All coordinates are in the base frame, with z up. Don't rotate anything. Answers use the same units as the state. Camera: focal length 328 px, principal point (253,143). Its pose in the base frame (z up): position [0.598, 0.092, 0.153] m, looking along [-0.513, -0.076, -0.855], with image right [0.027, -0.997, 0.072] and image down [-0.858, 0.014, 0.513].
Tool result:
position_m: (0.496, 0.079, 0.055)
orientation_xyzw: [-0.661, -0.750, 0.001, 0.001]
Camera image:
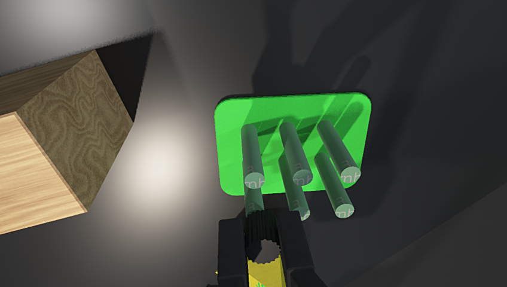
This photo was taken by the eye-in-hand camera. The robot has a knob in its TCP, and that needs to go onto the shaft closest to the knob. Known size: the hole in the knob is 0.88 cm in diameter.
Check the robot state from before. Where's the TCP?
(0.496, 0.079, 0.055)

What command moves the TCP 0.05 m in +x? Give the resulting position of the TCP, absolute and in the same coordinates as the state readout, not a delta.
(0.546, 0.079, 0.055)

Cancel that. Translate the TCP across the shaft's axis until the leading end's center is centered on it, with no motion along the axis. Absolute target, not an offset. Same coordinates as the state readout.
(0.495, 0.081, 0.055)
